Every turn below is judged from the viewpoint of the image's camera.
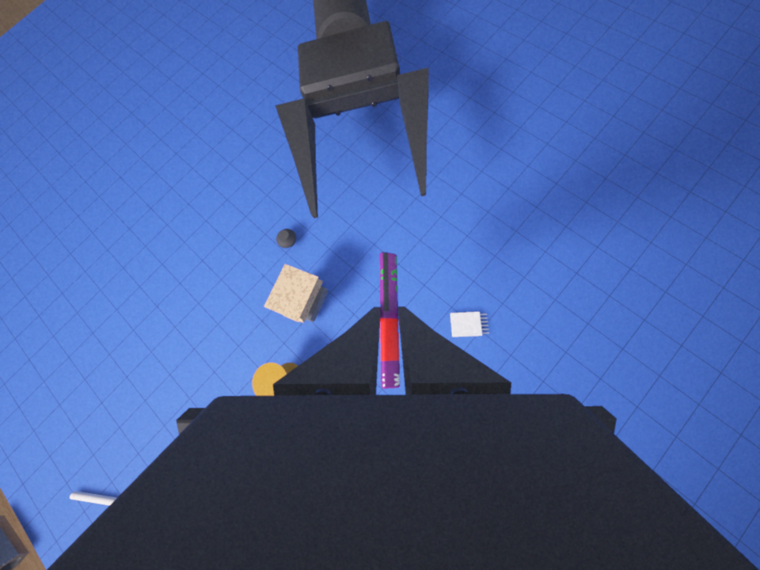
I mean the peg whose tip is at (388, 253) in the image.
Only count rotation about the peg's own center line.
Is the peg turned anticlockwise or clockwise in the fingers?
Clockwise

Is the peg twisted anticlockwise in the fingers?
No
